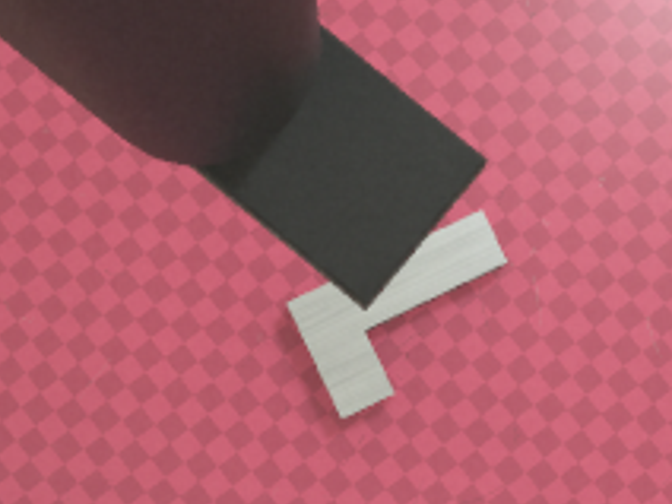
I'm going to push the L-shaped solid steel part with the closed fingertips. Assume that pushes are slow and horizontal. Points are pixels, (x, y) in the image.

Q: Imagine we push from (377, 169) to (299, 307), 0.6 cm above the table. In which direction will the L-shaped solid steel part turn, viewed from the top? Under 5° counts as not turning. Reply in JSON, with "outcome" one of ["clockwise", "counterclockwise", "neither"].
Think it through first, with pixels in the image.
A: In the image, it goes mostly down.
The center of mass is at (386, 306).
The push's line passes left of the center of mass.
Pushing down, left of the center of mass, turns it counterclockwise.
Answer: {"outcome": "counterclockwise"}
